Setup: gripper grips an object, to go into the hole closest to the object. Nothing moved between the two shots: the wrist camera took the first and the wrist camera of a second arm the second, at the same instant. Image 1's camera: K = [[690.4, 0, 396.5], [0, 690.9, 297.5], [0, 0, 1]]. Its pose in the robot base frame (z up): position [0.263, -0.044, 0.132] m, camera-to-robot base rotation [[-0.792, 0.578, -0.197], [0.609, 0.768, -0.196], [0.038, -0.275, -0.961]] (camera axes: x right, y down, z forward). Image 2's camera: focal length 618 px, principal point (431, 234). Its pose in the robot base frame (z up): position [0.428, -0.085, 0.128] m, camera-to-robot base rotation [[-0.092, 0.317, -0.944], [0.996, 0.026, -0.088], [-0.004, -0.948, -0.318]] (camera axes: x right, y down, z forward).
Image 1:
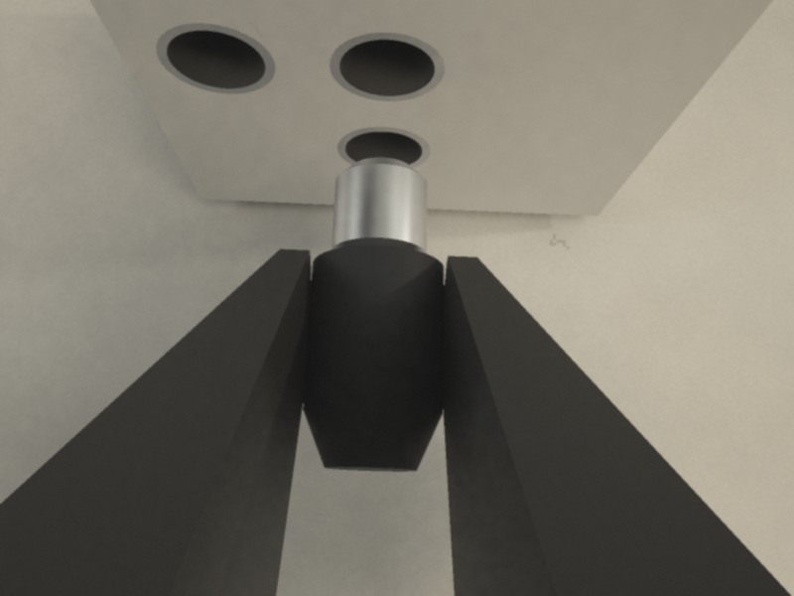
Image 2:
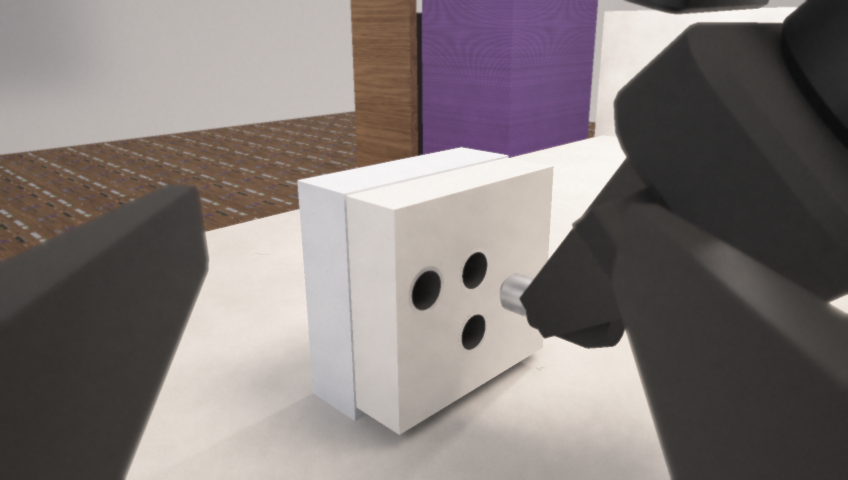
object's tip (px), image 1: (382, 172)
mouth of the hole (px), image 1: (387, 69)
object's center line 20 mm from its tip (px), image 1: (376, 311)
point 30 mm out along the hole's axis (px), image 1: (379, 271)
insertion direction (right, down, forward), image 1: [0.03, -0.96, 0.28]
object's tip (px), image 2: (507, 289)
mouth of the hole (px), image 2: (474, 270)
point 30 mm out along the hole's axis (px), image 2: (546, 295)
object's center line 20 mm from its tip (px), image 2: (558, 307)
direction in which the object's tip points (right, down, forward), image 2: [-0.71, -0.22, 0.67]
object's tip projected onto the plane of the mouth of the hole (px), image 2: (474, 278)
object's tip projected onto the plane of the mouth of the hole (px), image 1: (385, 80)

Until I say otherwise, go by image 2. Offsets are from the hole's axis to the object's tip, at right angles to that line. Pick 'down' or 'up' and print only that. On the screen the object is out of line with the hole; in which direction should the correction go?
up

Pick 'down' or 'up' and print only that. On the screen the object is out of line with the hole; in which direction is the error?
down

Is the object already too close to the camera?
No

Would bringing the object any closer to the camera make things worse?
No
